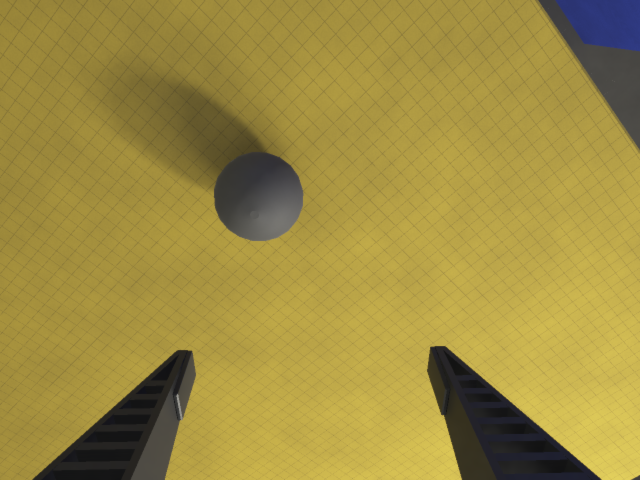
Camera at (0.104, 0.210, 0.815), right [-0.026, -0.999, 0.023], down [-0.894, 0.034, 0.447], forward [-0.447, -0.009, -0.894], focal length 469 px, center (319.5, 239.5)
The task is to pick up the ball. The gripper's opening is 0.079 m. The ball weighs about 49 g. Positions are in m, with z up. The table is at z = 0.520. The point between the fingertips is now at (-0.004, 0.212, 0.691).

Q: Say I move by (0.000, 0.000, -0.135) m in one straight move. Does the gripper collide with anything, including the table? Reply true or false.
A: true

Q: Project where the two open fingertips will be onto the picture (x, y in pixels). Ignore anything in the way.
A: (243, 207) and (376, 206)
